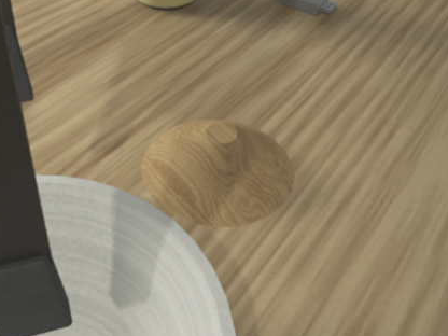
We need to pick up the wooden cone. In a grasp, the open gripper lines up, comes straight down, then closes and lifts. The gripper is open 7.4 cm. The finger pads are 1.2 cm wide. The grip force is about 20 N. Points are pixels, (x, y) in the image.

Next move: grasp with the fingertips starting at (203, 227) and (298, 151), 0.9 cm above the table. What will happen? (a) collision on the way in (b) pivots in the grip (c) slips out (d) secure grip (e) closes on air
c
